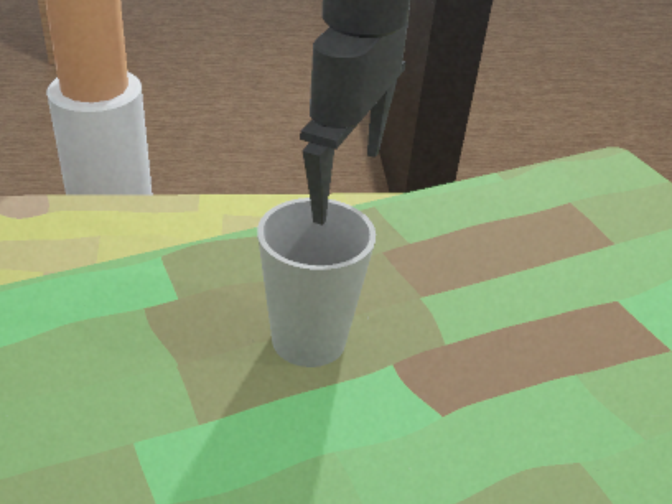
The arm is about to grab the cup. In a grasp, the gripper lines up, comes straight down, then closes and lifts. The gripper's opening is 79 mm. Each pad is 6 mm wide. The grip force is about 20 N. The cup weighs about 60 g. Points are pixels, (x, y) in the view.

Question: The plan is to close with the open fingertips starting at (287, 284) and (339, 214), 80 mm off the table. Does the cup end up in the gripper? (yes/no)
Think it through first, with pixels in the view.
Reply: Way in: clear.
The fingers overlap it by 12 mm from their tips.
Width at the pads: 71 mm
Once gripped, the pads press on it head-on.
Weight: about 60 g
Center of mass: (312, 291), 5 mm horizontally from the middle of where it's gripped
The pads can hold that.
Answer: yes
